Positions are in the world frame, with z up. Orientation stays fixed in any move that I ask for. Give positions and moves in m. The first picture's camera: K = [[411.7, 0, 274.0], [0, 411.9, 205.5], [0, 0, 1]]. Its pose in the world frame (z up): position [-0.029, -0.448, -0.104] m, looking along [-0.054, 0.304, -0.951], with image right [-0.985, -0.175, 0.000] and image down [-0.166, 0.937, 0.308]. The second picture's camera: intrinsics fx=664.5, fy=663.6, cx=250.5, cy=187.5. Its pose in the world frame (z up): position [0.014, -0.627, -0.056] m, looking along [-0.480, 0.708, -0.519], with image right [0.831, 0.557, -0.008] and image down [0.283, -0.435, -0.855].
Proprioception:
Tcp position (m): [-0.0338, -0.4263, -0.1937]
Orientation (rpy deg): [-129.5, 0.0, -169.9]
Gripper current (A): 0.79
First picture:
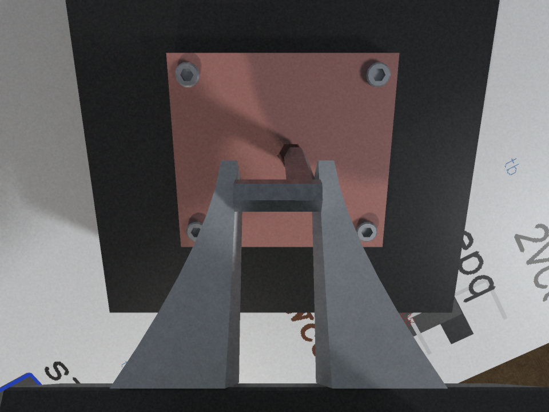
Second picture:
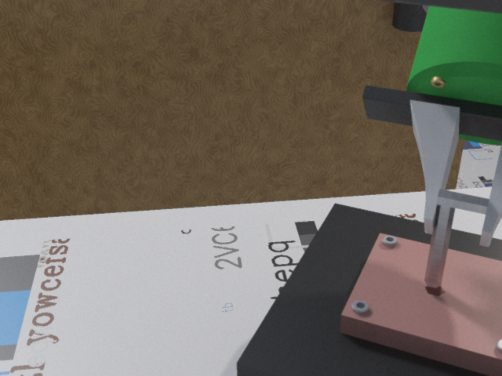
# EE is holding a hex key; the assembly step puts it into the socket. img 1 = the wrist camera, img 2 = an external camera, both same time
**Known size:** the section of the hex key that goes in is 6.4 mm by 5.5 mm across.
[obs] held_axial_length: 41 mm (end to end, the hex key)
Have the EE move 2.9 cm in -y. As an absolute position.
[-0.0338, -0.4553, -0.1937]
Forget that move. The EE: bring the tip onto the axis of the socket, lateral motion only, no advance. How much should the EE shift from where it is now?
[0.0012, 0.0003, 0.0000]
